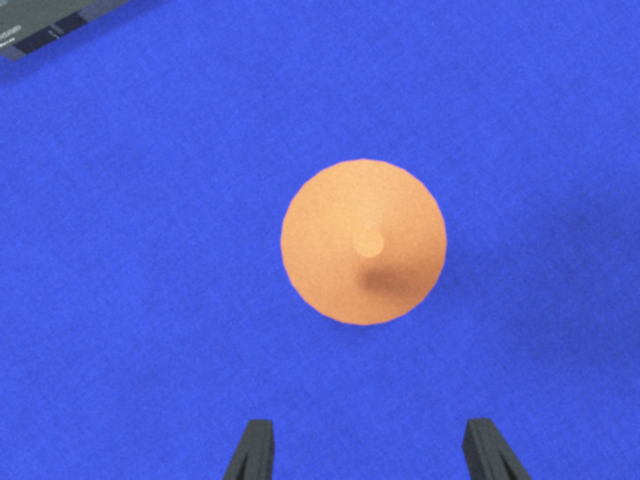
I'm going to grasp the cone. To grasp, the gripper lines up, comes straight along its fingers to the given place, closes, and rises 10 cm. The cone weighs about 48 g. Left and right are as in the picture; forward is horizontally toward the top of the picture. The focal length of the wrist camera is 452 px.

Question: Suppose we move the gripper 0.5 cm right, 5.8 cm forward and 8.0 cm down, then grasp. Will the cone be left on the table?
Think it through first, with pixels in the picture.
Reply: Open fingertips: (307, 226) and (421, 225)
Their height above the table: 1.1 cm
Way in: a finger hits the cone at (422, 240).
Answer: Yes.

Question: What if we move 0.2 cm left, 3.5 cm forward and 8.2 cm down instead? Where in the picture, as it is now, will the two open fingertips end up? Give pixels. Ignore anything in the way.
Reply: (292, 278) and (406, 277)

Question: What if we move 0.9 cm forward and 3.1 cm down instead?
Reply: (285, 369) and (436, 367)

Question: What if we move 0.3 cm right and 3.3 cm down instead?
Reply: (293, 392) and (443, 391)

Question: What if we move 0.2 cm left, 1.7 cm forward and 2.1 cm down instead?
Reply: (277, 349) and (438, 348)

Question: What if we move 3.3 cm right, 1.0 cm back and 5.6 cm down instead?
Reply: (376, 399) and (507, 398)

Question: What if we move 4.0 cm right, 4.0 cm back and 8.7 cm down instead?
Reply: (384, 440) and (495, 439)

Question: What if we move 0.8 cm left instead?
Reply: (246, 433) and (435, 432)
